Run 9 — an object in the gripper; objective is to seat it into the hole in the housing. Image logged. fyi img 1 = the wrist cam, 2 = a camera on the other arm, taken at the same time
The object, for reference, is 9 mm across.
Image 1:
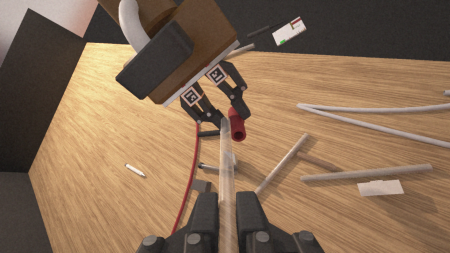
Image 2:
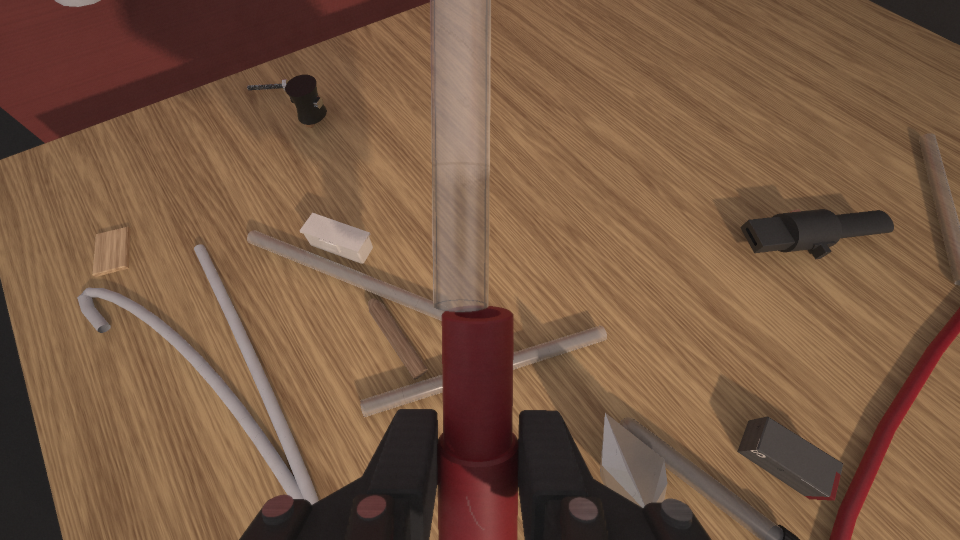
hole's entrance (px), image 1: (238, 135)
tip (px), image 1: (225, 120)
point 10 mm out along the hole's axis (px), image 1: (239, 140)
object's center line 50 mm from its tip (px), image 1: (226, 151)
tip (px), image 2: (461, 305)
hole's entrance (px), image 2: (477, 312)
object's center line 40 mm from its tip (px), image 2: (460, 44)
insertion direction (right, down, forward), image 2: [0.00, 0.99, 0.13]
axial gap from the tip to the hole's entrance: 7.4 mm
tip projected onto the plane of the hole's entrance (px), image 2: (461, 349)
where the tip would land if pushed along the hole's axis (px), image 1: (225, 117)
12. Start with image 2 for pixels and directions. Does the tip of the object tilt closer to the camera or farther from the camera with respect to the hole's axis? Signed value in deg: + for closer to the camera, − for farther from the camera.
0
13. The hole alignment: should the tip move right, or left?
right
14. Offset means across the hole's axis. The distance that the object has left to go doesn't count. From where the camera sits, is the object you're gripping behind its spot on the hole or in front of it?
In front
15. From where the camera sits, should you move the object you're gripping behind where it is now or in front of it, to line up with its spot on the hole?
Behind
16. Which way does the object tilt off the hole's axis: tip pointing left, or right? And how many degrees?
0°
